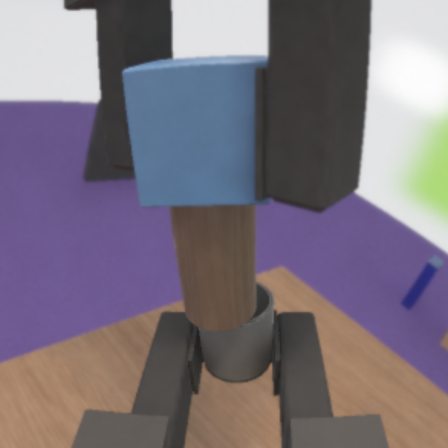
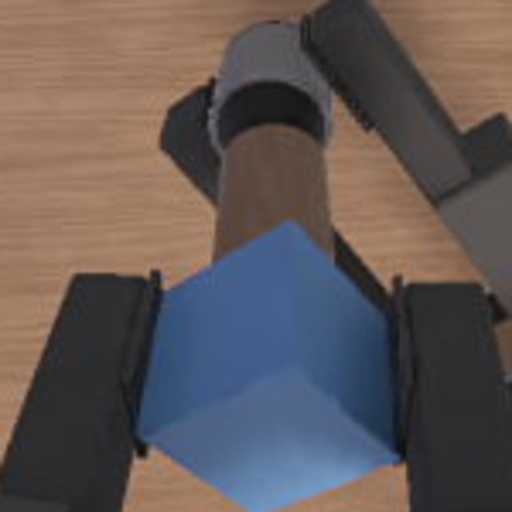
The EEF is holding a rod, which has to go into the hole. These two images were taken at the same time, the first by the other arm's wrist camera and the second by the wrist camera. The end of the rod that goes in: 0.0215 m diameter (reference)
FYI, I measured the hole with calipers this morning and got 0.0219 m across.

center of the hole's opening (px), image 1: [234, 299]
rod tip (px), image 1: [220, 305]
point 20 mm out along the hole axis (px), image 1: [232, 244]
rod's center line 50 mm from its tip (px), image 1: [208, 137]
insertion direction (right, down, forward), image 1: [0.00, 0.82, 0.57]
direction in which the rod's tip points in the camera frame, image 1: [0.00, 0.79, 0.61]
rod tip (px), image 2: [273, 169]
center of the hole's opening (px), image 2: [270, 129]
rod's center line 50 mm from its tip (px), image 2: [272, 355]
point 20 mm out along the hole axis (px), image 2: [266, 184]
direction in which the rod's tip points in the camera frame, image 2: [-0.03, -0.61, 0.79]
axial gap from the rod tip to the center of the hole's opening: 0.0029 m
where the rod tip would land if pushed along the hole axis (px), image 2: [274, 161]
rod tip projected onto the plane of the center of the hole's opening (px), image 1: [220, 312]
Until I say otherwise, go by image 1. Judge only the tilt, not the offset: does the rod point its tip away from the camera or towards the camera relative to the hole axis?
away
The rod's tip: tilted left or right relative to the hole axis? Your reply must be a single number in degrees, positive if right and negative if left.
0
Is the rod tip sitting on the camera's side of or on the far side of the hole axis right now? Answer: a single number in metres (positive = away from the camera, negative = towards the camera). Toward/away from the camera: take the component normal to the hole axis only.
-0.0063
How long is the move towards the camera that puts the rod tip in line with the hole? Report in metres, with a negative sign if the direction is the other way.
-0.0063
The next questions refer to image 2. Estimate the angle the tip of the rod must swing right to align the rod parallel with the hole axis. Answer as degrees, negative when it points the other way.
+2
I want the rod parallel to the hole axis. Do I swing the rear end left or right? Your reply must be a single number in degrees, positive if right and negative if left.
-2
